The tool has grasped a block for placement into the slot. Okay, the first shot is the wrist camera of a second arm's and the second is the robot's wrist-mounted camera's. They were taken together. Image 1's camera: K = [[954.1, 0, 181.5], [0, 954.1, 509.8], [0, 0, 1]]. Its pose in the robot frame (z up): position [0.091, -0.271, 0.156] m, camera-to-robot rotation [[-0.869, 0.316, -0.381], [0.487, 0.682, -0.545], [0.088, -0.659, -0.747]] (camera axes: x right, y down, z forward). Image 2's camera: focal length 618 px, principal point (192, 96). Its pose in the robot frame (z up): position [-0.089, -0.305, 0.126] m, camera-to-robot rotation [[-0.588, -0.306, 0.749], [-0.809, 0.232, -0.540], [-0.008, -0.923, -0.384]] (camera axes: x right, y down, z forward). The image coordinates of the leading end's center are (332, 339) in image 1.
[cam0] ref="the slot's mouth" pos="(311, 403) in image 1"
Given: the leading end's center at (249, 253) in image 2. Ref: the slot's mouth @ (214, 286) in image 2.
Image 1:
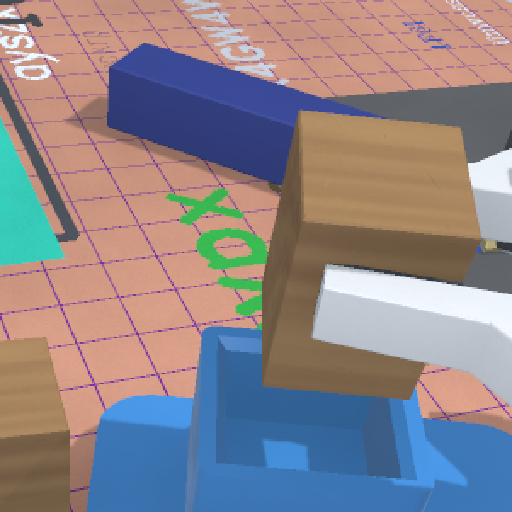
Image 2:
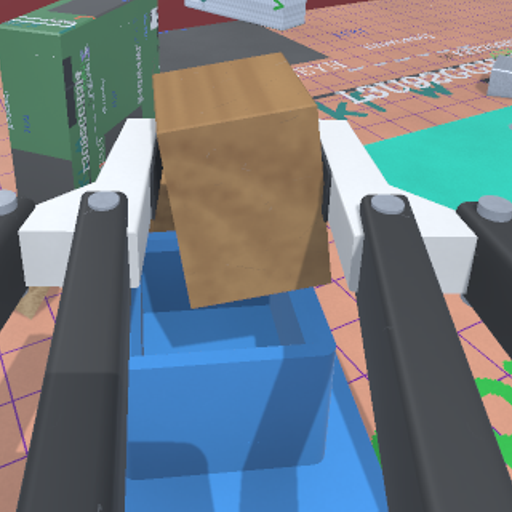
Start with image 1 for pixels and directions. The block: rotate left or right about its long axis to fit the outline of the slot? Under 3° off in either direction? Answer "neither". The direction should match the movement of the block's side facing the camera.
neither
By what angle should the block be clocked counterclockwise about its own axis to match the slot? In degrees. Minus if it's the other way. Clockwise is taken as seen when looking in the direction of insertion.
0
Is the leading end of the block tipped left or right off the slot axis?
Left
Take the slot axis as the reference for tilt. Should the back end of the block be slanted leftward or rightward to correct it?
It should be slanted leftward.
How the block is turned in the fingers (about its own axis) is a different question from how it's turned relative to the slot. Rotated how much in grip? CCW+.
+7°
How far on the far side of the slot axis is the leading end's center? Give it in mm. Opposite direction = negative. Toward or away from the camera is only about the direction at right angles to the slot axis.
7.3
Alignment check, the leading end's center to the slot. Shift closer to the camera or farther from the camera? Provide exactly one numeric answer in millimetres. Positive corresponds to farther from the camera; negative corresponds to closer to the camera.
-7.3
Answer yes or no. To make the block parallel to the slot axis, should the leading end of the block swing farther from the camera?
No
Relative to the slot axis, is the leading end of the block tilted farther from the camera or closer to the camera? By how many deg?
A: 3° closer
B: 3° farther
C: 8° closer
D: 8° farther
D
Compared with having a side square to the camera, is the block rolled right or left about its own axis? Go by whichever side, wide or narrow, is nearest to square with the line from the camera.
Right
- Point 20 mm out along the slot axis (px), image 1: (333, 317)
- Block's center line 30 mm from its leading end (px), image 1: (374, 208)
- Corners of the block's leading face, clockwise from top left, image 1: (261, 282), (397, 295), (409, 401), (262, 387)
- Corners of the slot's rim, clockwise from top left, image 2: (139, 245), (272, 238), (306, 336), (140, 347)
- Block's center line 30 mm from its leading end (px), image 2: (230, 123)
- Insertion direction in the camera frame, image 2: [0.01, 0.92, 0.38]
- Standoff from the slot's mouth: 10.0 mm
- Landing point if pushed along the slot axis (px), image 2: (248, 292)
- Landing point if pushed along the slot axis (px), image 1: (322, 380)
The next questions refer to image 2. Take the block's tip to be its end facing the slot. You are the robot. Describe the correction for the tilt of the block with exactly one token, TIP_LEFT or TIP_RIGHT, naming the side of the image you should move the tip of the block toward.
TIP_LEFT
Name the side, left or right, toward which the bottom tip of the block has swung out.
right
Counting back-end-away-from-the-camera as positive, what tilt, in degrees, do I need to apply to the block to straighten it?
2 degrees
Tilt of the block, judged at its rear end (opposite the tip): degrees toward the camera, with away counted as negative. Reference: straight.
2°
